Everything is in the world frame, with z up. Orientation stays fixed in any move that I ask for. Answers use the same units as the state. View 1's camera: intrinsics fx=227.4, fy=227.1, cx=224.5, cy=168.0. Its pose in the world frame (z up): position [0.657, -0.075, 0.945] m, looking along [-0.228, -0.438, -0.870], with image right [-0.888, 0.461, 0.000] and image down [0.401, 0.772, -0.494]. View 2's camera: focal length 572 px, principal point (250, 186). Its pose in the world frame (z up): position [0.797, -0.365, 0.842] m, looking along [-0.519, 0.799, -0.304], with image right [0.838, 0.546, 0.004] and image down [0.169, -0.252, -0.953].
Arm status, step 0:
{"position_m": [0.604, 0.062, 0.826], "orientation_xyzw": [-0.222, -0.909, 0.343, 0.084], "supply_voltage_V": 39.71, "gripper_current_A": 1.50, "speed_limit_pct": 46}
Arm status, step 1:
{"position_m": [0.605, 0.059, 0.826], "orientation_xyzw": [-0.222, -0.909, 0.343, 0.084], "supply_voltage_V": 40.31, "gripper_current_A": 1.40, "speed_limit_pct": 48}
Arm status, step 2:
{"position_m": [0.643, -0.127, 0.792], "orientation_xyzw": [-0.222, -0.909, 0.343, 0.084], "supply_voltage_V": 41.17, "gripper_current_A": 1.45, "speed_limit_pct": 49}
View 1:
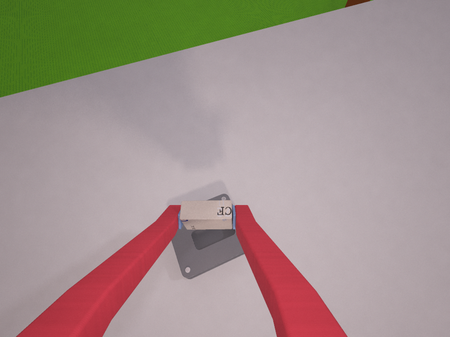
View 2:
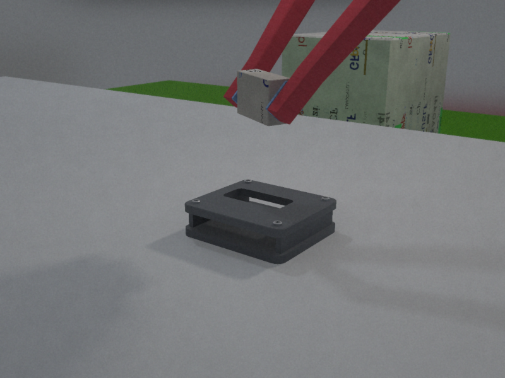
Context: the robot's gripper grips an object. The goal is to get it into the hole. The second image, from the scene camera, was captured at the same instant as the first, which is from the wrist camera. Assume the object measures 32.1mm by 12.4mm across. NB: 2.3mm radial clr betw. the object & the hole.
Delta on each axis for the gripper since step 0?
[0.039, -0.189, -0.034]
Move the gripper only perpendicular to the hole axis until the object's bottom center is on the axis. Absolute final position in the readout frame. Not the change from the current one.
[0.642, -0.128, 0.792]
